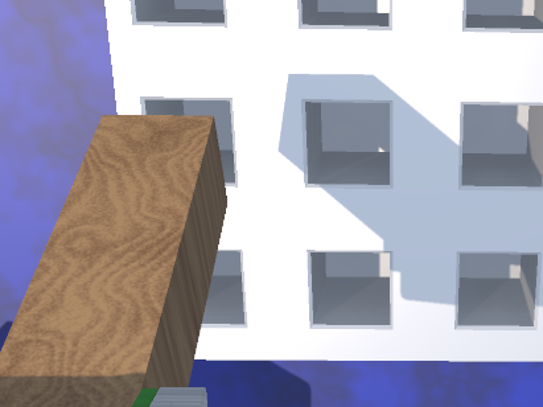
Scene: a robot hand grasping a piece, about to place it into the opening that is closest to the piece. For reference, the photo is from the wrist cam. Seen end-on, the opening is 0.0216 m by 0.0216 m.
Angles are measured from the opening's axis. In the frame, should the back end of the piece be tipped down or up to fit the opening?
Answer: up

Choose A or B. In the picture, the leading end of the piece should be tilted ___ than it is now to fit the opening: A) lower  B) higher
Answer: A

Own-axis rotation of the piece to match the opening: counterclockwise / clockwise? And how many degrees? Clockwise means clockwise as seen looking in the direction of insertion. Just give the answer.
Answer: 0 degrees

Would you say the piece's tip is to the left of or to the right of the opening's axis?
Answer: right

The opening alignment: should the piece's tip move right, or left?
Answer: left

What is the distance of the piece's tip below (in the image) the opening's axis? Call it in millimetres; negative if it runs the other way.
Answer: -9.0
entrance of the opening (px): [190, 142]
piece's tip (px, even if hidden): [168, 157]
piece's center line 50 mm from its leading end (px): [112, 339]
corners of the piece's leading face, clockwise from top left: [109, 116], [210, 117], [223, 196], [129, 196]
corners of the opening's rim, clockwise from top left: [143, 100], [229, 101], [234, 183], [151, 182]
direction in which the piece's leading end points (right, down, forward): [-0.04, -0.68, 0.73]
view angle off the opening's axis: 18 degrees
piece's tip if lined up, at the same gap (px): [126, 202]
